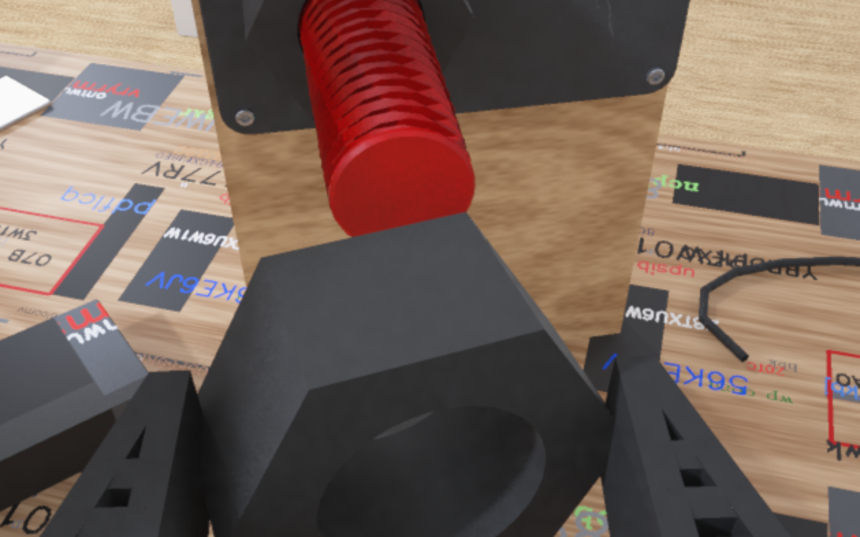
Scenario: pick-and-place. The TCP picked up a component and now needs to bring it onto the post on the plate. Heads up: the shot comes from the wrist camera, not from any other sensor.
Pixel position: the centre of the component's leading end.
[376, 366]

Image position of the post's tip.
[403, 195]

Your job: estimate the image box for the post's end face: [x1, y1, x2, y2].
[333, 136, 471, 249]

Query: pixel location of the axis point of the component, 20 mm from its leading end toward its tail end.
[433, 492]

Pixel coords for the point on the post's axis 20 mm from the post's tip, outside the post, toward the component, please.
[425, 281]

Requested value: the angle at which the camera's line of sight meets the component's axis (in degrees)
45°

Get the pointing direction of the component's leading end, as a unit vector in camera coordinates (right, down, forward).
[-0.33, -0.62, 0.71]

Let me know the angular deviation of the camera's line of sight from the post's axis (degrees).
38°

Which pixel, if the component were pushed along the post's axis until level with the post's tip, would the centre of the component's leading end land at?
[337, 152]

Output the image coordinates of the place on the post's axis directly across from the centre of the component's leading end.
[456, 406]

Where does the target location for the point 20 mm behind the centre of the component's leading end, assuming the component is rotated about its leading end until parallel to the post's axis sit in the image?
[402, 507]

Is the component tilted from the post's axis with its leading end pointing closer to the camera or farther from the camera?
Farther

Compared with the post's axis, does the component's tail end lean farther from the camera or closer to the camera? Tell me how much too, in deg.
Closer, 3°

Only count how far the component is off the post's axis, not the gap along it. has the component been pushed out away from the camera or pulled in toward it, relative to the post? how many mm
pulled in toward the camera, 10 mm

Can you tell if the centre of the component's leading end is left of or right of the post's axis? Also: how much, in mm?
Left, 8 mm

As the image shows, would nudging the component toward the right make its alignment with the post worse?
No
